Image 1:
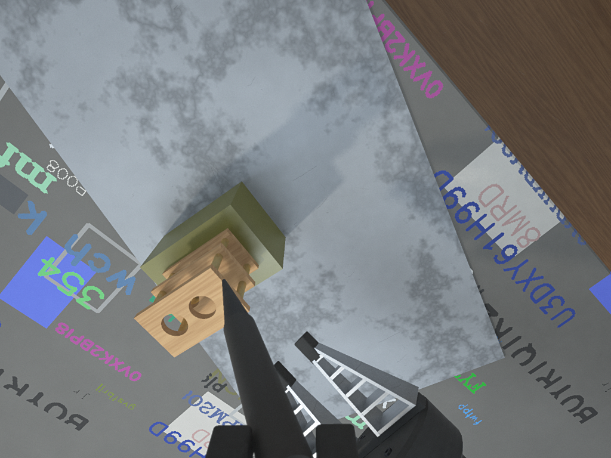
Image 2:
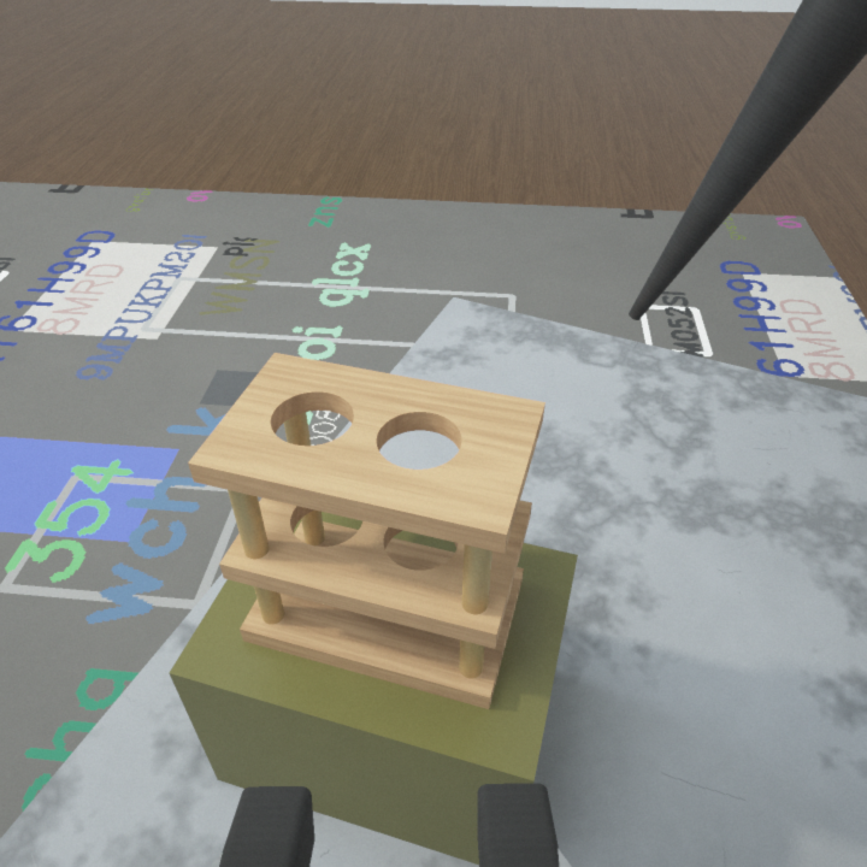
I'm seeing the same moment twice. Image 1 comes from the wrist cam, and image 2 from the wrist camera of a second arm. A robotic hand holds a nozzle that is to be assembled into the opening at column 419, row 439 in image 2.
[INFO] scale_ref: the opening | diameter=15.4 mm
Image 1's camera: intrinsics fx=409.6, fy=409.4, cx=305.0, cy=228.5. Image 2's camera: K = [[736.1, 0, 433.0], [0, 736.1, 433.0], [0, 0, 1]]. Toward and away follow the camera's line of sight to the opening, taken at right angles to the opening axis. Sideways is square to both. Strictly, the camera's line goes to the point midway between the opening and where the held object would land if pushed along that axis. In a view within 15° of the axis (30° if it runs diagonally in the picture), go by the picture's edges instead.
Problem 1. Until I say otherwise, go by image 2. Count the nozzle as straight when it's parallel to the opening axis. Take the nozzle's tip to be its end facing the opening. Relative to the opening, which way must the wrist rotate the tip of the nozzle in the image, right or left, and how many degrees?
Right, 19 degrees
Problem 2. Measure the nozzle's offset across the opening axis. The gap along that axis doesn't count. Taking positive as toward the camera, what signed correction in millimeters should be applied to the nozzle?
+9.8 mm
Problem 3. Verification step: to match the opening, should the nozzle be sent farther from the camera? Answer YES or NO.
NO
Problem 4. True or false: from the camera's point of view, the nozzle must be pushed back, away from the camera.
False
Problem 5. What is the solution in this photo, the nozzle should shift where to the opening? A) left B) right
A
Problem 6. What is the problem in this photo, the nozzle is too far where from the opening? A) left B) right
B
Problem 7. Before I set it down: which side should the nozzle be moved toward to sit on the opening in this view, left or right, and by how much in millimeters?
Left, 34.5 millimeters
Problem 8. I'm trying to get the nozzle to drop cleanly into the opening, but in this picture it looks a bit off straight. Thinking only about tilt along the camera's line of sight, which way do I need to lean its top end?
Away from the camera
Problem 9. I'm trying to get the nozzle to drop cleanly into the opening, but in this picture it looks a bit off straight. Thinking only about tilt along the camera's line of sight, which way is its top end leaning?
Toward the camera
